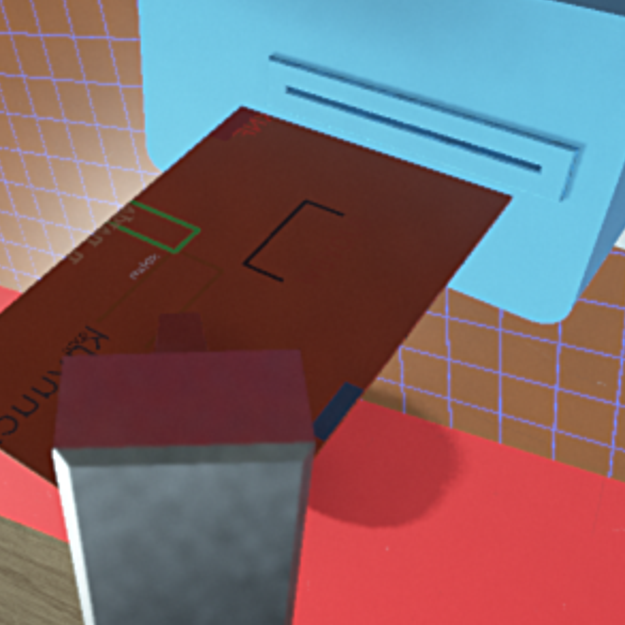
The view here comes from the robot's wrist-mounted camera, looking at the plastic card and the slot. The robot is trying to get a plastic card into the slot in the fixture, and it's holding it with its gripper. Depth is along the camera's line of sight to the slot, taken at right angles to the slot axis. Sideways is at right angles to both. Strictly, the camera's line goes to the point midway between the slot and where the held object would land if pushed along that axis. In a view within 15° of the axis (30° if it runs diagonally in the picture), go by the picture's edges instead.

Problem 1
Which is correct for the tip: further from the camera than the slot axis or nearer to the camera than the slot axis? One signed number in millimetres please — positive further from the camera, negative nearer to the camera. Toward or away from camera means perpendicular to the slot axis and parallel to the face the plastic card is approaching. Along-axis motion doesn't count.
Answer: -6

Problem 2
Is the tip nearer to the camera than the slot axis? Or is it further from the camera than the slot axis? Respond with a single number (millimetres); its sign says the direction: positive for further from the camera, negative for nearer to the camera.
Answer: -6

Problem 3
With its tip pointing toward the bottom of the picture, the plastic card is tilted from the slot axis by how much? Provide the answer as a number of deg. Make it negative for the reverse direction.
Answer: -2.7

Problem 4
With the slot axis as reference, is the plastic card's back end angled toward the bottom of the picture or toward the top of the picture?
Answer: down

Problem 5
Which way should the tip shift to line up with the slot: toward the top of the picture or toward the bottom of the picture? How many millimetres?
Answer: down, 2 mm

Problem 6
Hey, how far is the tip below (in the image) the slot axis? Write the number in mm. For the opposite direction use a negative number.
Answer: -2

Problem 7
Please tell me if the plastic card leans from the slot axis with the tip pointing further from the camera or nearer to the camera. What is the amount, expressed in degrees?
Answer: nearer, 3.5°

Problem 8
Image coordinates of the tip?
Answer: (366, 148)

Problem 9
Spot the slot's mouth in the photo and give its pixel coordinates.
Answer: (403, 126)

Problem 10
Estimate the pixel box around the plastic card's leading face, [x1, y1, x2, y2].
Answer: [247, 106, 505, 196]

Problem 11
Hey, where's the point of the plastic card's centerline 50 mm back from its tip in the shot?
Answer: (204, 315)

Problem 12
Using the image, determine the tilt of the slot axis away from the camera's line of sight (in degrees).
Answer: 36.6°

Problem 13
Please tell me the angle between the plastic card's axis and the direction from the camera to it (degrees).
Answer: 42.6°

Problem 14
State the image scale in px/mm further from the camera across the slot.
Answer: 4.3

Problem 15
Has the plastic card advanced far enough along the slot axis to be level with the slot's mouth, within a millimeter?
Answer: no

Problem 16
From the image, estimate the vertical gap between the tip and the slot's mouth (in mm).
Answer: 19 mm

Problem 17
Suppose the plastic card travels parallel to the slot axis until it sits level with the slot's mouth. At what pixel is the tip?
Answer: (416, 103)
